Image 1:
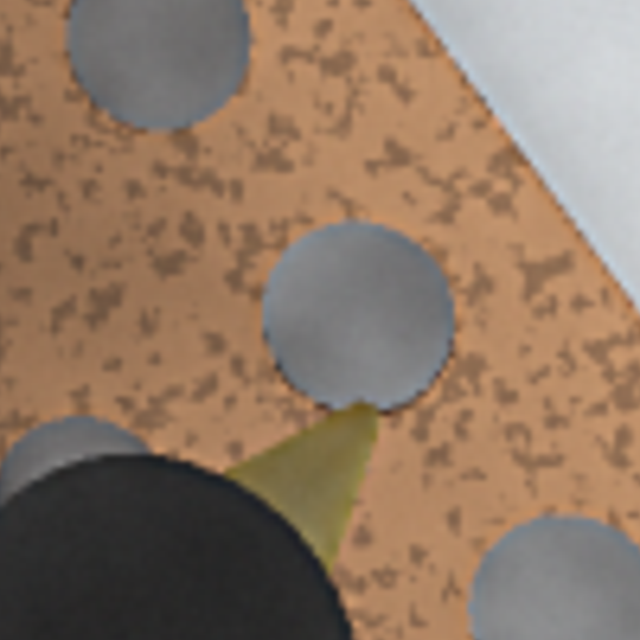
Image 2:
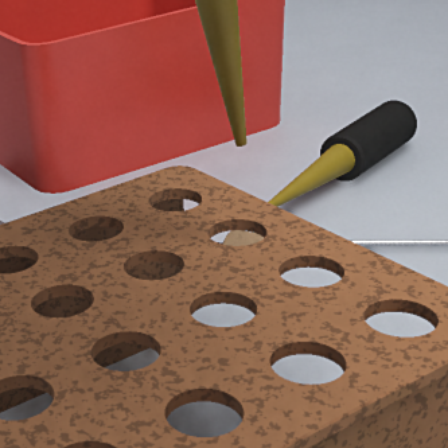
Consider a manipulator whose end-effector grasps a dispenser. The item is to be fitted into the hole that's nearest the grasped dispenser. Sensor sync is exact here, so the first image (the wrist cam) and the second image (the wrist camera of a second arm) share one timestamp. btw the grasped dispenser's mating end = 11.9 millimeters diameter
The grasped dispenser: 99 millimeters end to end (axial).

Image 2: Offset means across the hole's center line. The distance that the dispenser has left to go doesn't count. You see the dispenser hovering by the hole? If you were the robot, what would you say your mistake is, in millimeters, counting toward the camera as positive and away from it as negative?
+3 mm
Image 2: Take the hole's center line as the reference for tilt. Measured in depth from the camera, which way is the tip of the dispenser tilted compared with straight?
Away from the camera
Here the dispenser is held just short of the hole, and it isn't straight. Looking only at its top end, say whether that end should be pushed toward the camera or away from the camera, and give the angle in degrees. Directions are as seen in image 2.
Away from the camera, 4°
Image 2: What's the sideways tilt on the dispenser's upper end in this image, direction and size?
Left, 10°
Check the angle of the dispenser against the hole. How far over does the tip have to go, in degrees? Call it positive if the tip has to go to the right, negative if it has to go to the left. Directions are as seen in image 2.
-10°
